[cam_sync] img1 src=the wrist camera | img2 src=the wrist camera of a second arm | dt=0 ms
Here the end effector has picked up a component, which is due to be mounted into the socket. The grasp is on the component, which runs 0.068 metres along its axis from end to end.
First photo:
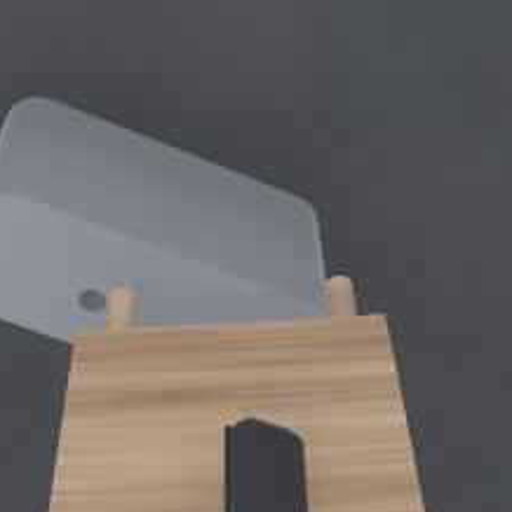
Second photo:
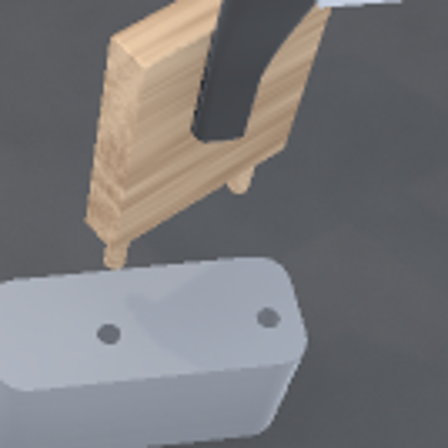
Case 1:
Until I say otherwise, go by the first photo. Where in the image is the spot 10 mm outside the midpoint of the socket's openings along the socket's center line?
[180, 367]
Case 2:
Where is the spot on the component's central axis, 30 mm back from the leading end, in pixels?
[233, 415]
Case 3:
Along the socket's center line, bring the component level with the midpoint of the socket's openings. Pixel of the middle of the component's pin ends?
[230, 254]
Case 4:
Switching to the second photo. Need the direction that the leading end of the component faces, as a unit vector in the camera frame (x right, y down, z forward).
[-0.02, 0.47, 0.88]
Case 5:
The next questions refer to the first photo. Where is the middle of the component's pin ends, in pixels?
[230, 290]
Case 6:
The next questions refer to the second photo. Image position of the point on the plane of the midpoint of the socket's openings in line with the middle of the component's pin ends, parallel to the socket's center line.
[170, 250]
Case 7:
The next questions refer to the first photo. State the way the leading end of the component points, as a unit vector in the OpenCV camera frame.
[-0.02, -0.57, 0.82]
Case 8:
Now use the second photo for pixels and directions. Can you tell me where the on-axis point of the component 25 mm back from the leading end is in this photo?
[194, 151]
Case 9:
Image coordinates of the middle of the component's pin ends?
[177, 224]
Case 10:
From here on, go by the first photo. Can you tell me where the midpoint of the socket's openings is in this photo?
[182, 332]
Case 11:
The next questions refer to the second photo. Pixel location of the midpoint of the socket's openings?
[189, 326]
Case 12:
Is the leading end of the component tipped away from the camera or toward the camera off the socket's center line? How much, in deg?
Toward, 1°
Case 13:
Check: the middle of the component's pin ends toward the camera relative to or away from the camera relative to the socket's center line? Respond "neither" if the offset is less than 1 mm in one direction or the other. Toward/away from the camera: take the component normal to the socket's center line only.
Away
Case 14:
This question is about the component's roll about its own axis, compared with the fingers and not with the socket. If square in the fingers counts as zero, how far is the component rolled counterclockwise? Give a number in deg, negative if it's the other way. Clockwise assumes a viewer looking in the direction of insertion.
29
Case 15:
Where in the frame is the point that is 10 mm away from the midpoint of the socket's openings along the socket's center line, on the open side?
[196, 302]
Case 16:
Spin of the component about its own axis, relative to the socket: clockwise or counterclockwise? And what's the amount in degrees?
Counterclockwise, 29°
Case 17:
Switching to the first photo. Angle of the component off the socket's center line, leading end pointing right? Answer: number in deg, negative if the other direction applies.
0
